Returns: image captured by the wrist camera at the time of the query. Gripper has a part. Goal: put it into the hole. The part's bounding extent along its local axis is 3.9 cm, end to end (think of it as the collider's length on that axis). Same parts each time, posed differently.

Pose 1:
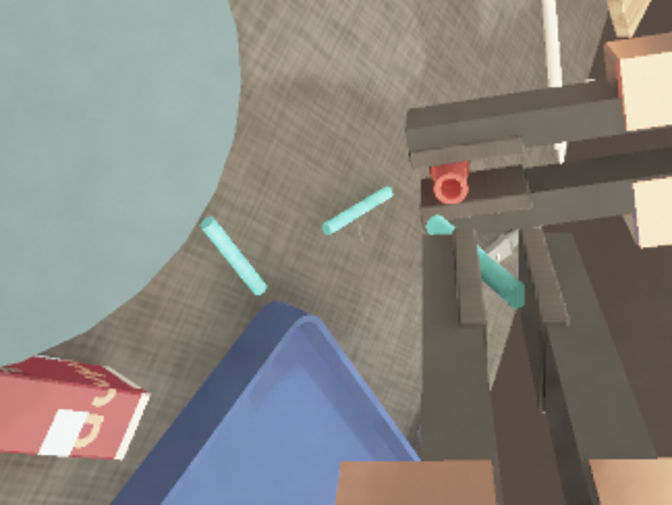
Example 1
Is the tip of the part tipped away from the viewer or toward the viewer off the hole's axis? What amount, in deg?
Away, 3.9°

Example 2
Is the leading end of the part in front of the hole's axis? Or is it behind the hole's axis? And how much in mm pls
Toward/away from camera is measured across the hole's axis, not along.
In front, 0.3 mm

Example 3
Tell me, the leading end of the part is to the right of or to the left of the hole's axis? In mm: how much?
Left, 4.6 mm

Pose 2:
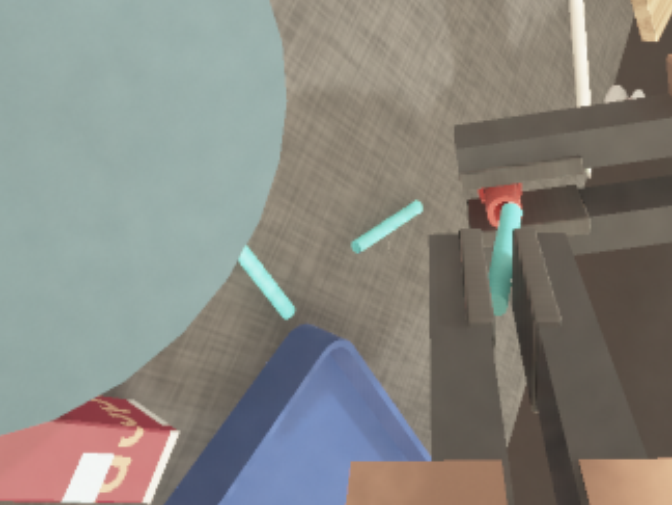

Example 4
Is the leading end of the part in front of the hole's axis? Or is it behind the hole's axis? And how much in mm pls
In front, 1.7 mm

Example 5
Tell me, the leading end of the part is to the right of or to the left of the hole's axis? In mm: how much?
Right, 1.6 mm

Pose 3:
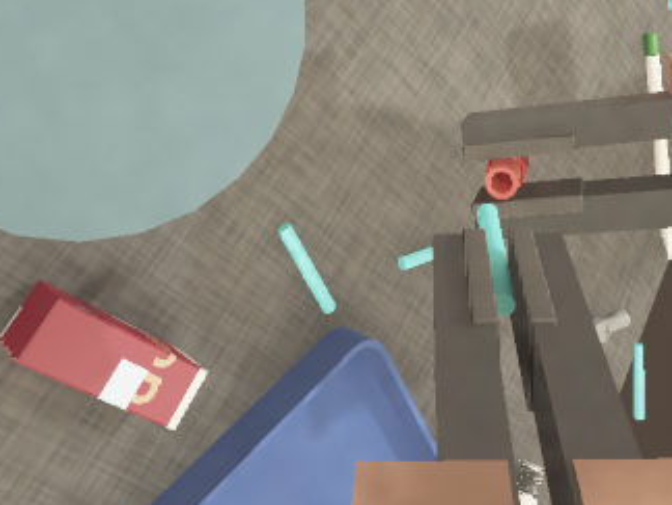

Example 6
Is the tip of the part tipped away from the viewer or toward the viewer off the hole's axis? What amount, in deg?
Toward, 6.5°

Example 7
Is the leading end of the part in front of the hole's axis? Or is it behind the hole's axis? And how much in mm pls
Behind, 2.3 mm

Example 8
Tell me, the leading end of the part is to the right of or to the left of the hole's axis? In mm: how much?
Left, 0.8 mm

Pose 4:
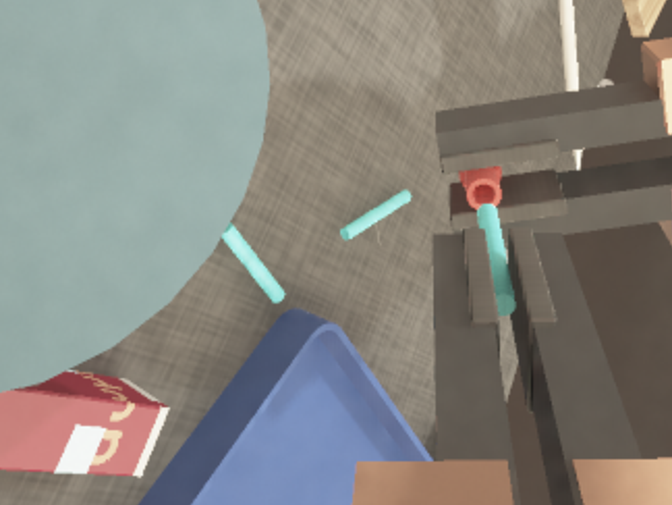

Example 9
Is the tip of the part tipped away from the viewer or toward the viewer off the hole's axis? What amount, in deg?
0.0°

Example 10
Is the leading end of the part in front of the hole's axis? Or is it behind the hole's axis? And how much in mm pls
0.0 mm

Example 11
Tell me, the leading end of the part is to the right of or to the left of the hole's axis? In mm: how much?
0.0 mm

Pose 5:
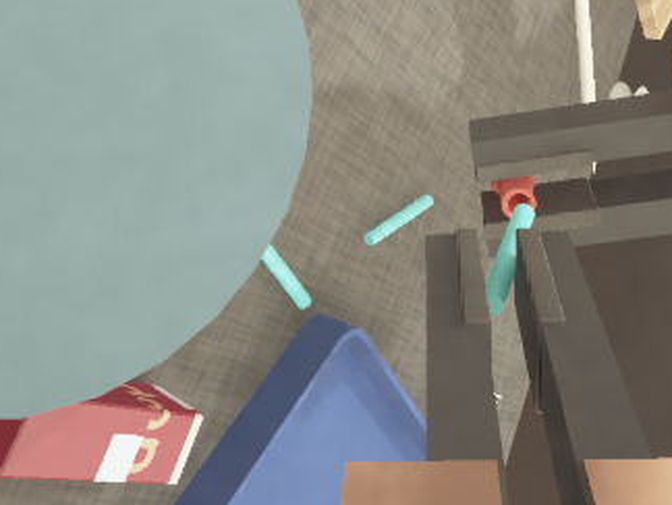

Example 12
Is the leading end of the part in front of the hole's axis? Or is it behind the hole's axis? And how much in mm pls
In front, 3.3 mm

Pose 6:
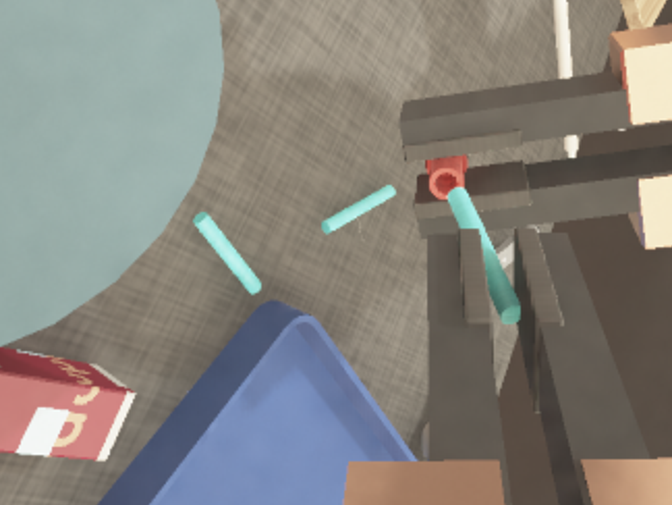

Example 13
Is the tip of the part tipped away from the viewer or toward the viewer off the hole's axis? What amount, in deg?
Toward, 13.7°

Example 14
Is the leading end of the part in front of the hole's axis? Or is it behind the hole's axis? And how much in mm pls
In front, 2.2 mm

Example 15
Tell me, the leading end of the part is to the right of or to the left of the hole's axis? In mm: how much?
Right, 2.6 mm

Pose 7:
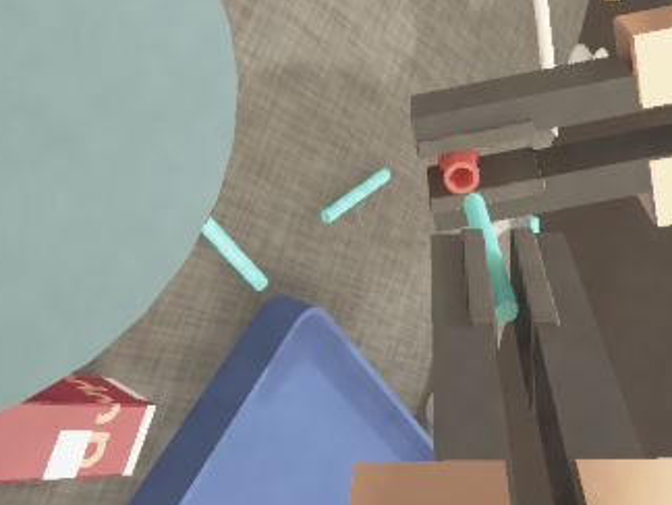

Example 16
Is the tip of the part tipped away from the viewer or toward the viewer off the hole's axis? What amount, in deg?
Toward, 5.0°

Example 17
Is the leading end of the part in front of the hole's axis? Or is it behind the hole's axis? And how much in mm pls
Behind, 1.5 mm

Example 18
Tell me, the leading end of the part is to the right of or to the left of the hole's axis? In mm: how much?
Right, 1.6 mm

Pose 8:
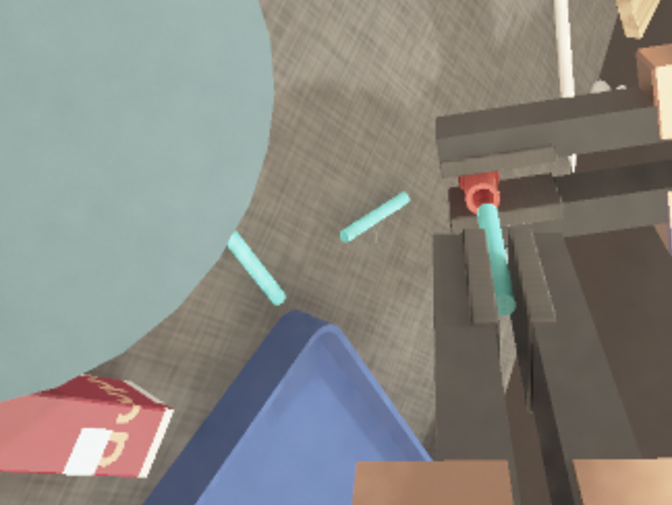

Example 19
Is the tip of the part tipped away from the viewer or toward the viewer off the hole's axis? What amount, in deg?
Away, 0.3°

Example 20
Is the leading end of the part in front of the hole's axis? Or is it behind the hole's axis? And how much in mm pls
In front, 3.1 mm
